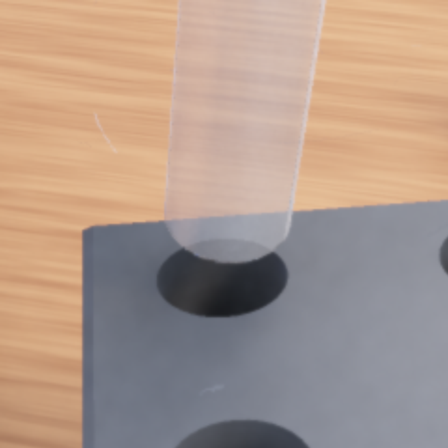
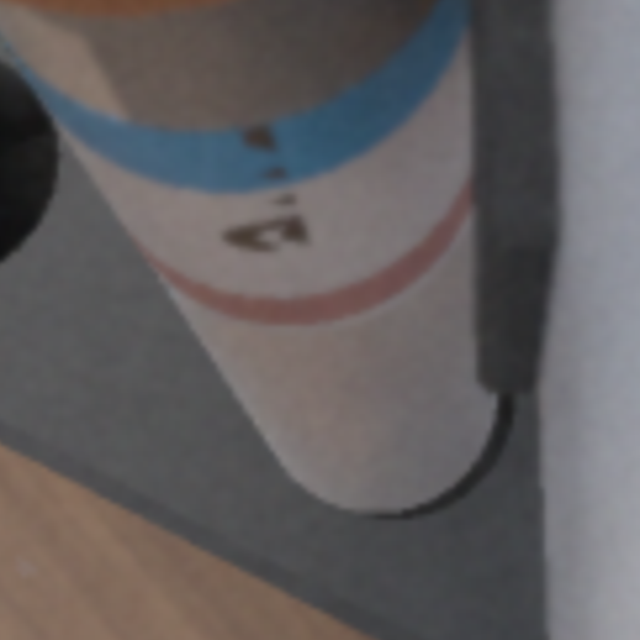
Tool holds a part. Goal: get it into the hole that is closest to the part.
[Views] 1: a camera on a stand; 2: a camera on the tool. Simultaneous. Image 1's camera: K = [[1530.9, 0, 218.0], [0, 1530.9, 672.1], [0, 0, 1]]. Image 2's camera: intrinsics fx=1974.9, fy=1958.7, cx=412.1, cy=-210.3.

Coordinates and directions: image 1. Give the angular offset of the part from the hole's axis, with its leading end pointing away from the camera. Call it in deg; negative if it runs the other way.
8.0

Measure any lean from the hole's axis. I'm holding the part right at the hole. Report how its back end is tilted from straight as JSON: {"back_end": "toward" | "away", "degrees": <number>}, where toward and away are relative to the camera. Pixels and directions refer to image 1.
{"back_end": "toward", "degrees": 8.0}

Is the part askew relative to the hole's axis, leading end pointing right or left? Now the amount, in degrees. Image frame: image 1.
left, 7.3°

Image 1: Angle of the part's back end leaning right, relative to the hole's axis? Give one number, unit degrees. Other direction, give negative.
7.3

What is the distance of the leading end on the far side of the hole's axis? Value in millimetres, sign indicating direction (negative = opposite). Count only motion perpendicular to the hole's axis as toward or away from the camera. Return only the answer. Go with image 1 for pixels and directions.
0.4

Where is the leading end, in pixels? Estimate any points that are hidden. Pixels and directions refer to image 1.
(226, 223)

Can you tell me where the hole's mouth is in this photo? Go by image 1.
(222, 277)

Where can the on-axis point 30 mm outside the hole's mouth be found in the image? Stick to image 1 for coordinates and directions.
(210, 60)

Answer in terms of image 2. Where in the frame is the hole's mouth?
(395, 392)

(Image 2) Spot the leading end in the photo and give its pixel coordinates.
(379, 390)

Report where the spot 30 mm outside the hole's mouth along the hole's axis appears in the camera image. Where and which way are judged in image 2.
(390, 388)

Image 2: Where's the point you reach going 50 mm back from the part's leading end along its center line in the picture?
(310, 177)

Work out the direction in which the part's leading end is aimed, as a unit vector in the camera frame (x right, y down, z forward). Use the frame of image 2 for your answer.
[0.05, 0.47, 0.88]

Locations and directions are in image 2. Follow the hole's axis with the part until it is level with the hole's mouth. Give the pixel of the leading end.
(381, 391)

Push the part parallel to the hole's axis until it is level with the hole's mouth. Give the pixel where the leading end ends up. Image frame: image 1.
(228, 274)

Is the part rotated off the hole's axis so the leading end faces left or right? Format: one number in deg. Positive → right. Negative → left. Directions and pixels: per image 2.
2.8

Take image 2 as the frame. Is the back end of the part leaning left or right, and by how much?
Left, 2.8°

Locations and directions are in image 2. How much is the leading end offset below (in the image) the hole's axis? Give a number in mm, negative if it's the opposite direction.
0.0

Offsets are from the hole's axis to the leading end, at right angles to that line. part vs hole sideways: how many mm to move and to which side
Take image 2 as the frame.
1.0 mm, right

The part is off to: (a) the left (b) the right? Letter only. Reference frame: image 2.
a
